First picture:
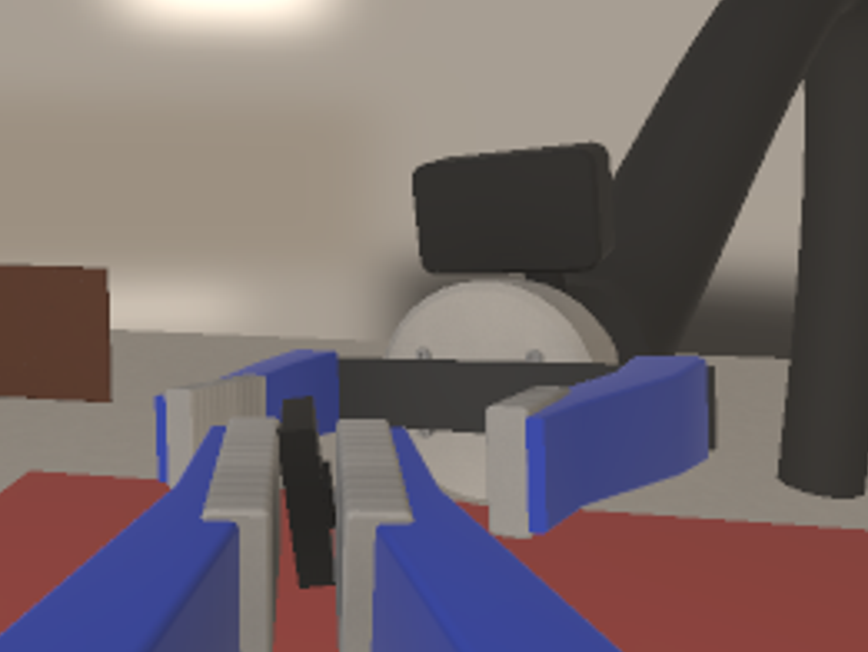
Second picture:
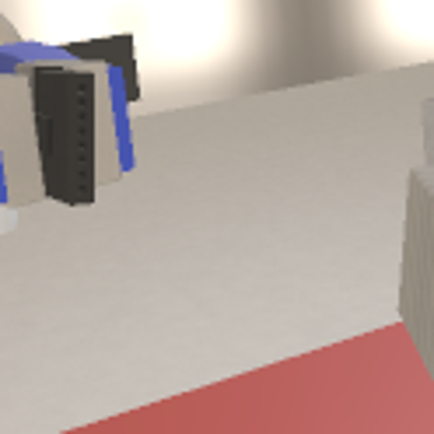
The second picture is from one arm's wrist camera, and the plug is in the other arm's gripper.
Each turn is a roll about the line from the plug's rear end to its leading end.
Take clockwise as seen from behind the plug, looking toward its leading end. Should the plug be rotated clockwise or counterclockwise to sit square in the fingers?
clockwise
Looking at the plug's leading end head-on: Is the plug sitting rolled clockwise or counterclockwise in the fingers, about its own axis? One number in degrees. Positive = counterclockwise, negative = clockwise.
-8
